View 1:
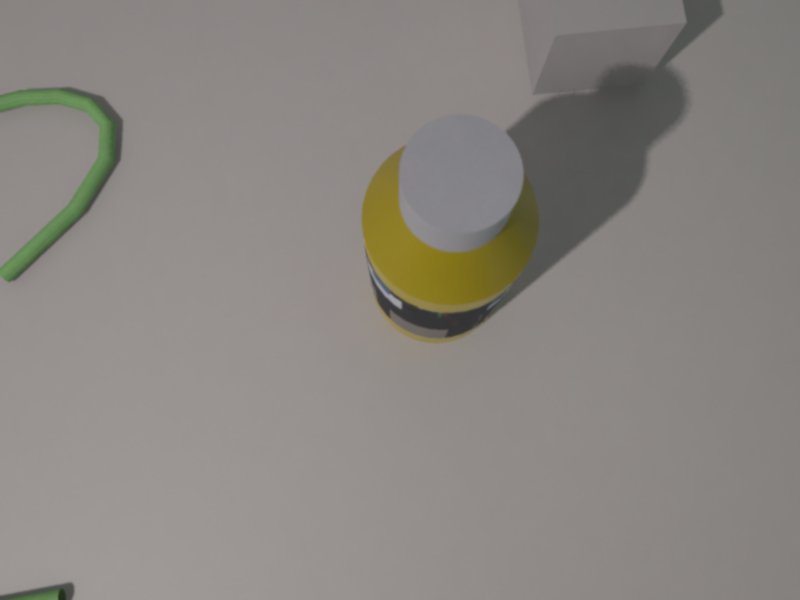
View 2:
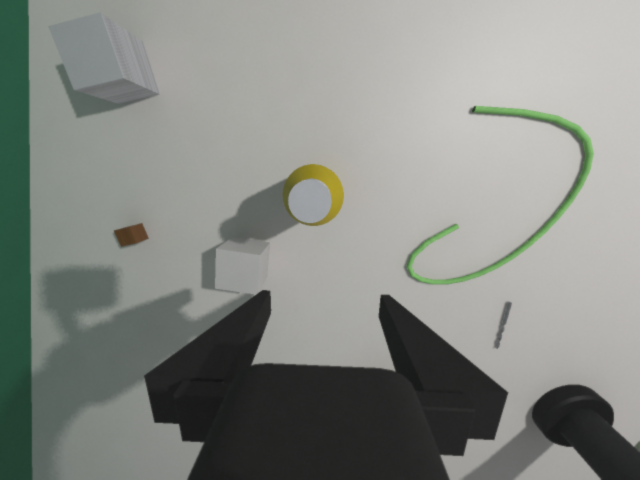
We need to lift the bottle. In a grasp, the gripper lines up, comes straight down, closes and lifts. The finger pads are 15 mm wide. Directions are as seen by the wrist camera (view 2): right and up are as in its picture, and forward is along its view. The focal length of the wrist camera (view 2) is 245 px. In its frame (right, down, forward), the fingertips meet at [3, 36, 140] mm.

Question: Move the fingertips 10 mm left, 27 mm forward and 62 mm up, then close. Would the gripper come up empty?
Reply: No
